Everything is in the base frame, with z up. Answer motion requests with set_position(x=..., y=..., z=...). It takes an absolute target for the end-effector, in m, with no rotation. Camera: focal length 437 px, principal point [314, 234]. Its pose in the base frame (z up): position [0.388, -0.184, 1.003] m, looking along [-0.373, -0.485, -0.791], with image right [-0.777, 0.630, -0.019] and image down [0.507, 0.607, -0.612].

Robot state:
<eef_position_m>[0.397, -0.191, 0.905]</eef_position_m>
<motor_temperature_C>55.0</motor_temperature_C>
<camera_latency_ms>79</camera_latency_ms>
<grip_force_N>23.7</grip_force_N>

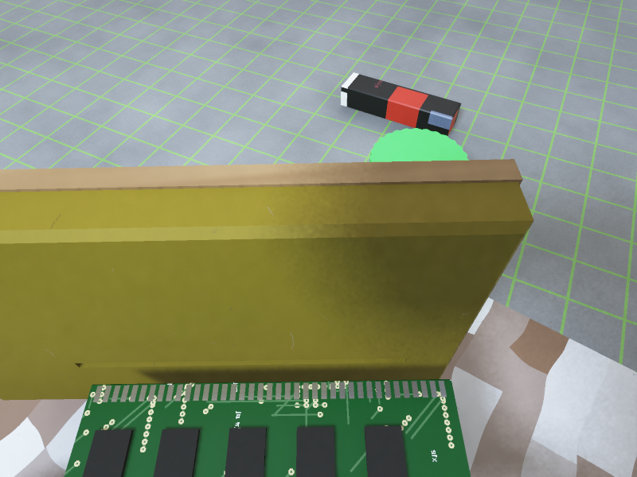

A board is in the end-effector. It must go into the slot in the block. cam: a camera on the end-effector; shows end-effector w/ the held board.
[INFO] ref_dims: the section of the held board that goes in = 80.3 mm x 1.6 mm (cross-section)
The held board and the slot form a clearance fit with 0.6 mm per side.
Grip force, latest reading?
23.7 N
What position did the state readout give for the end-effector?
[0.397, -0.191, 0.905]
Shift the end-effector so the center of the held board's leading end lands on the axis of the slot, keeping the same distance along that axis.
set_position(x=0.404, y=-0.196, z=0.898)
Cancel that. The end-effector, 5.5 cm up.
set_position(x=0.397, y=-0.191, z=0.960)
